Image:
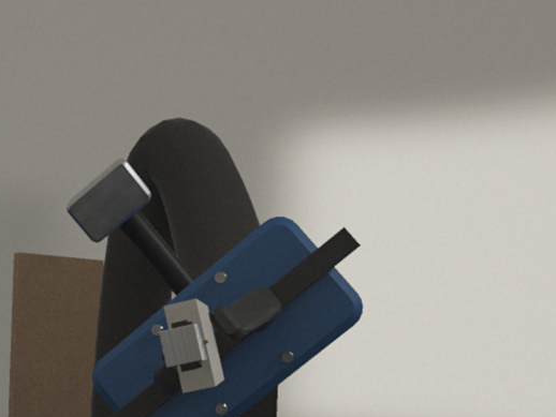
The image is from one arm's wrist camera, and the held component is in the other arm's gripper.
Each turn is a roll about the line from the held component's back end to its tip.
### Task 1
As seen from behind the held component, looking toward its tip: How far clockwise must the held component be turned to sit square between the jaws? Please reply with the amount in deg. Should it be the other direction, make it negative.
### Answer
27

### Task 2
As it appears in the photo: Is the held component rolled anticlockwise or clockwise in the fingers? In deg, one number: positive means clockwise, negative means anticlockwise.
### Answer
27

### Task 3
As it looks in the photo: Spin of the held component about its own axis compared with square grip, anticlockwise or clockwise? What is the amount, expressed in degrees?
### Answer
Clockwise, 27°
